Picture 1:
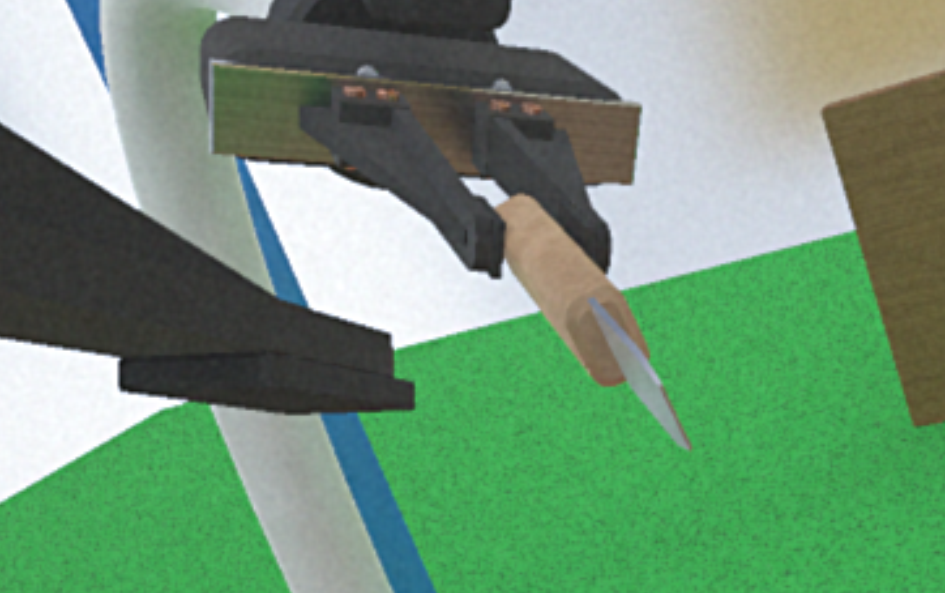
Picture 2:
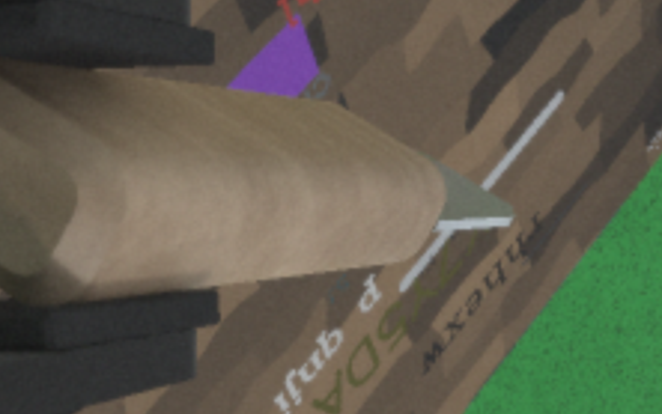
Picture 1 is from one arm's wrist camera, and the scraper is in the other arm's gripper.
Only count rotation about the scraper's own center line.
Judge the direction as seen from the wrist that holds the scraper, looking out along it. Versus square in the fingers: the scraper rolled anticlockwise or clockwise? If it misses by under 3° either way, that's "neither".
Clockwise
